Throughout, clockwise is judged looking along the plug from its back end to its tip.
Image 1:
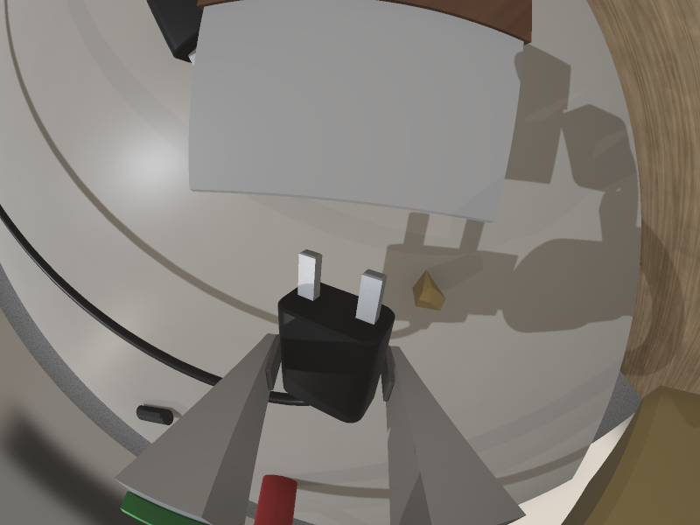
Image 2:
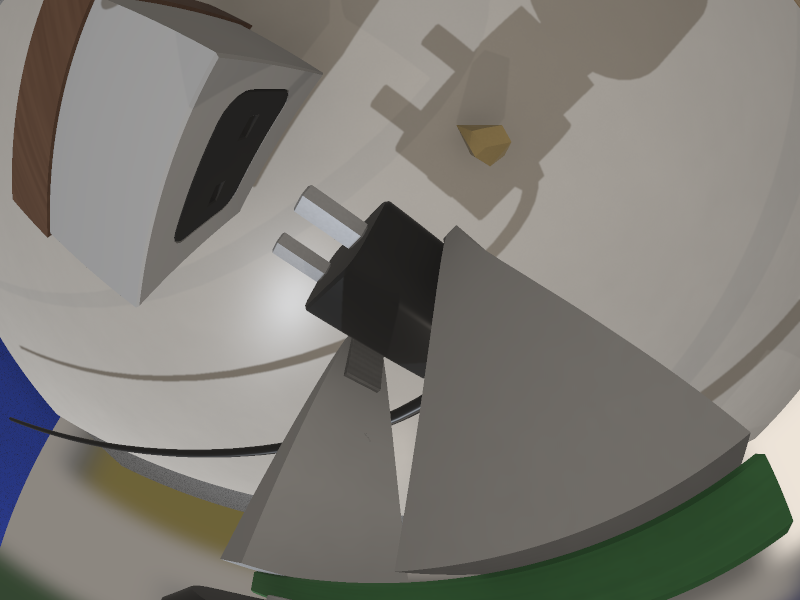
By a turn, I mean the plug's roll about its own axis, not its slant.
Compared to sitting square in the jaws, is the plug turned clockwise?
no

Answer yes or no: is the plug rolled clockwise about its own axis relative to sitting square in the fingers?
no
